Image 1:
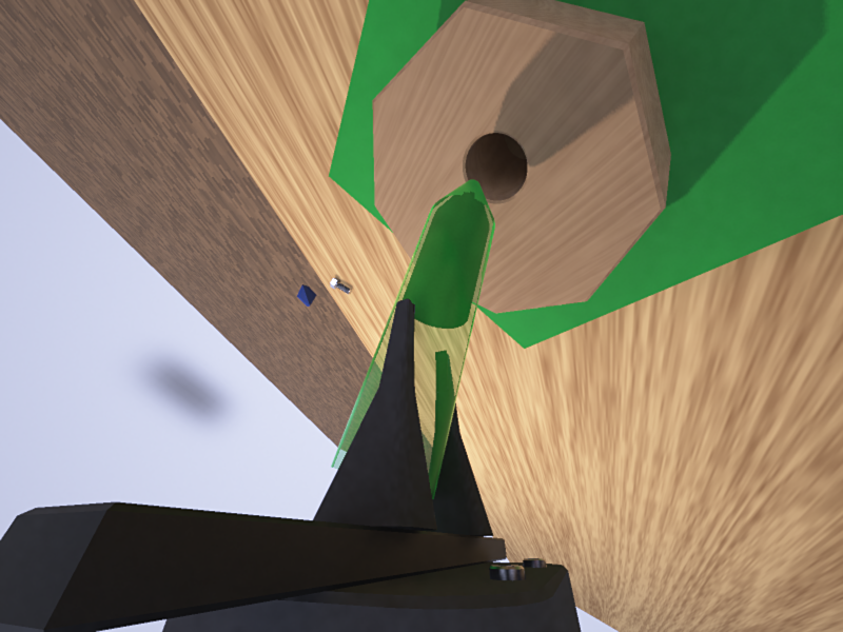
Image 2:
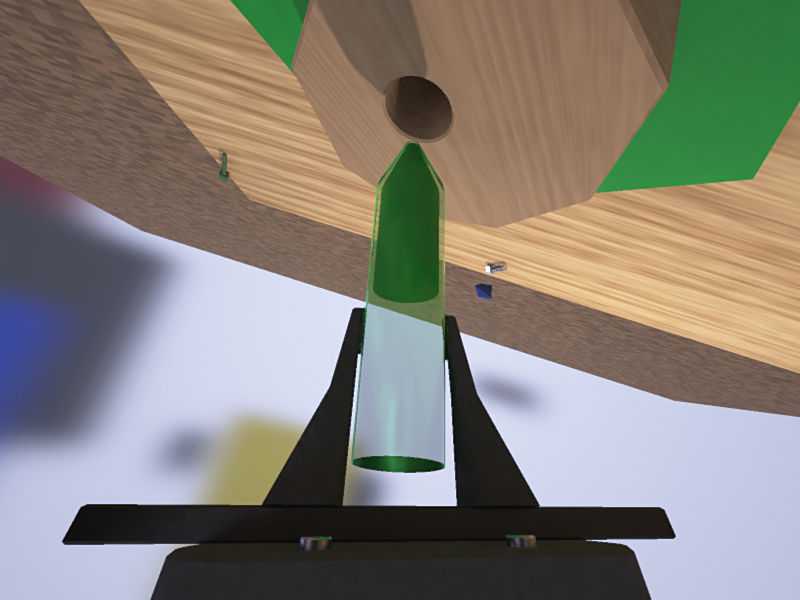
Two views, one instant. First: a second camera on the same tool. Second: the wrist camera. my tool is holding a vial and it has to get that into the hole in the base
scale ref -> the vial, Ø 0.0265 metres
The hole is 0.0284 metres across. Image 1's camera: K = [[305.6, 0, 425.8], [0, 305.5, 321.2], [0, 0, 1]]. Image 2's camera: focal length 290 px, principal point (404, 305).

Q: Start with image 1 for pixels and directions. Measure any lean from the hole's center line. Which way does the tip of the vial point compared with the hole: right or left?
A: Left
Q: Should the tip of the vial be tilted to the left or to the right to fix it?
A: The tip should be tilted to the right.
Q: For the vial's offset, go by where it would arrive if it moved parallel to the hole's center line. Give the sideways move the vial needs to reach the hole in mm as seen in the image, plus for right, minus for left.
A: +5 mm
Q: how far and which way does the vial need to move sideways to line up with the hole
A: 5 mm right
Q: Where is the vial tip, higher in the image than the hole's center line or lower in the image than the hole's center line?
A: Lower
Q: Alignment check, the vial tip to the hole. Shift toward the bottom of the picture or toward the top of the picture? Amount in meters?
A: 0.004 m up
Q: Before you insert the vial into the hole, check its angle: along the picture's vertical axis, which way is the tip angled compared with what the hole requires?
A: Up
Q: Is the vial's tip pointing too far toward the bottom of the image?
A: No
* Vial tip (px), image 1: (472, 186)
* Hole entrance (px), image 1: (494, 170)
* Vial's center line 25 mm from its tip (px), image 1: (460, 226)
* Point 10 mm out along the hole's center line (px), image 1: (485, 179)
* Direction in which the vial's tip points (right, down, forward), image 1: [0.26, -0.84, 0.48]
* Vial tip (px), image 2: (412, 147)
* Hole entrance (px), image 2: (417, 113)
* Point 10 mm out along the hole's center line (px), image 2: (410, 133)
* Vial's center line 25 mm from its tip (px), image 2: (410, 195)
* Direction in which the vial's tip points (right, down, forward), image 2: [0.04, -0.94, 0.34]
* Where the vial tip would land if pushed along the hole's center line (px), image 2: (419, 126)
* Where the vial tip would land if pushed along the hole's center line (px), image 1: (482, 176)
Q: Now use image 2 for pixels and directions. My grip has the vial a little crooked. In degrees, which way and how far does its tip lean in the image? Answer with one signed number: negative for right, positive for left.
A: 13°
